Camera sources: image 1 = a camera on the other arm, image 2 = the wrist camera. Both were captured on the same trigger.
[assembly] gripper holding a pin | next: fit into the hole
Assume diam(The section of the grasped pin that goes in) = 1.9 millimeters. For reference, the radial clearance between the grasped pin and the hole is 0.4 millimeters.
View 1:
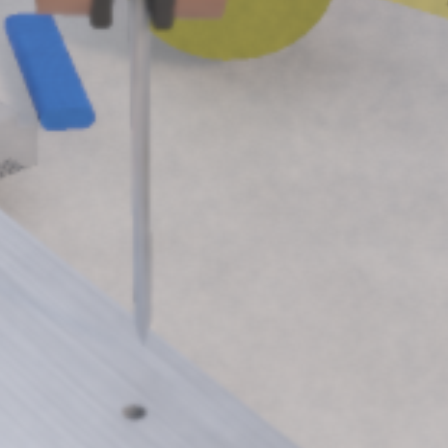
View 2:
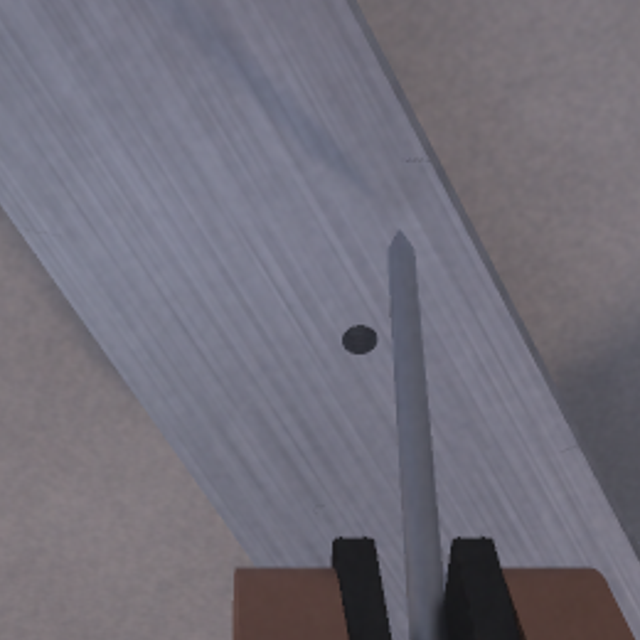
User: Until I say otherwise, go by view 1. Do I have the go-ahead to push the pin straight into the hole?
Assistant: Not yet. Swing the pin's rear end 3 degrees right, pivoting on its tip. Shift the pin 0.6 mm left and 10.5 mm towards the camera. Then guide it straight in.
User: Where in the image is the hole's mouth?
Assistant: (133, 412)
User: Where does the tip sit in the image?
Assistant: (143, 345)
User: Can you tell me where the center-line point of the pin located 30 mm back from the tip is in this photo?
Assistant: (139, 77)
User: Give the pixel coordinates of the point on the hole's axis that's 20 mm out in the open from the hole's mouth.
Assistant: (142, 238)
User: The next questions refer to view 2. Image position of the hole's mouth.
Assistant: (359, 340)
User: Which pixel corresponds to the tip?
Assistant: (399, 231)
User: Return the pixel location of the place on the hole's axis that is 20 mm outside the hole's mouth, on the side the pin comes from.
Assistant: (382, 516)
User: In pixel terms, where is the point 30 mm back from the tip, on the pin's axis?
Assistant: (420, 518)
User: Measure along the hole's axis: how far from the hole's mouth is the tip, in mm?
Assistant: 1.5 mm
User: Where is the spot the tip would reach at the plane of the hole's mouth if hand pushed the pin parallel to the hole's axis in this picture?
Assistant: (397, 221)
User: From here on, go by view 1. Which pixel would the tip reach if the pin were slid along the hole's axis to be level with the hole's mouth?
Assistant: (142, 356)
